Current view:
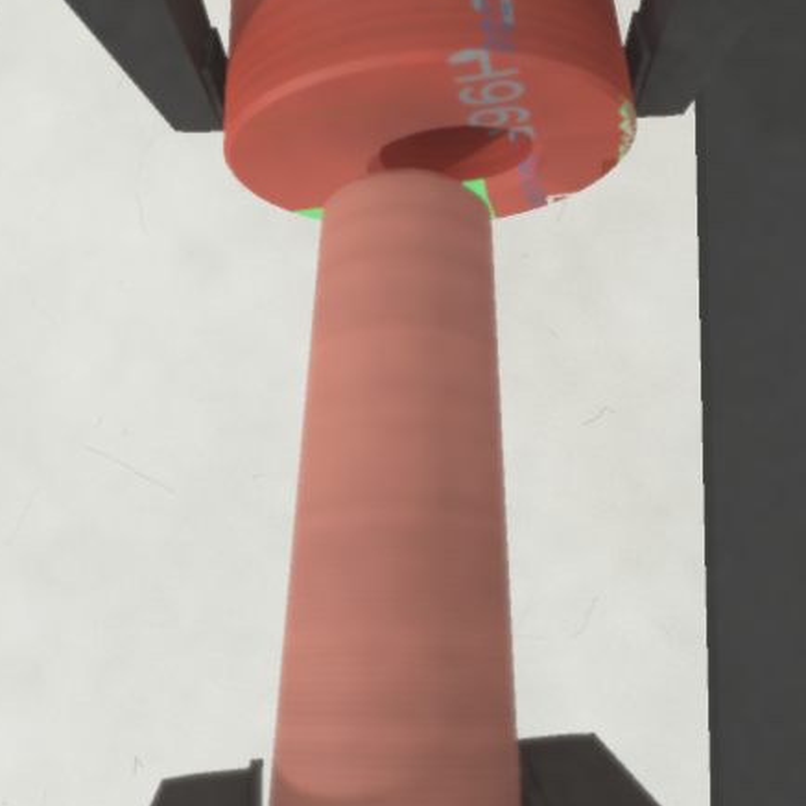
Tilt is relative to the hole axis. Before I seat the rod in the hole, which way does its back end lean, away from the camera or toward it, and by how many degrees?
Toward the camera, by 11 degrees.
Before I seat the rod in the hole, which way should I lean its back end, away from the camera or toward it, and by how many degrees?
Away from the camera, by 11 degrees.
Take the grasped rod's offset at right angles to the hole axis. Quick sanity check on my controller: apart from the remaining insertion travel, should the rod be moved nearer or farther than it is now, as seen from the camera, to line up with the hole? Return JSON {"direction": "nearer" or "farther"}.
{"direction": "farther"}
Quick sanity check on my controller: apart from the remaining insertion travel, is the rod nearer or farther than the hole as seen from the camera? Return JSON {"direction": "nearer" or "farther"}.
{"direction": "nearer"}
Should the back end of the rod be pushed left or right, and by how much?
Right, 3°
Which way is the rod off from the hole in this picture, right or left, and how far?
Left, 7.5 mm
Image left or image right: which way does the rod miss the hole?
Image left
